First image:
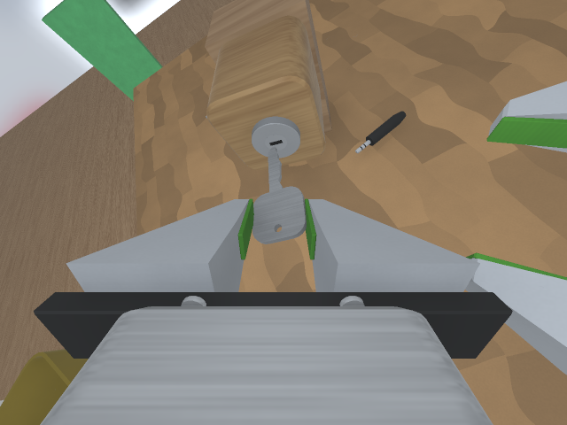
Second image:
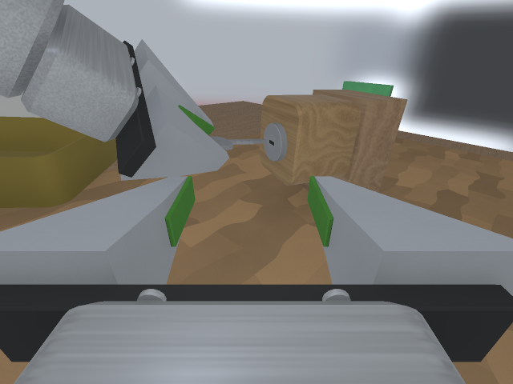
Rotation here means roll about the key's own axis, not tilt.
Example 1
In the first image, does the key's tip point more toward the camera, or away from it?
Away

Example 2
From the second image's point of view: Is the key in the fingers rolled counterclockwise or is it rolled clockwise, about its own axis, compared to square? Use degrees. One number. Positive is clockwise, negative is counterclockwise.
-22

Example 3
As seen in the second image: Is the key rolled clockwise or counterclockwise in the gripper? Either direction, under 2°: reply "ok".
Counterclockwise
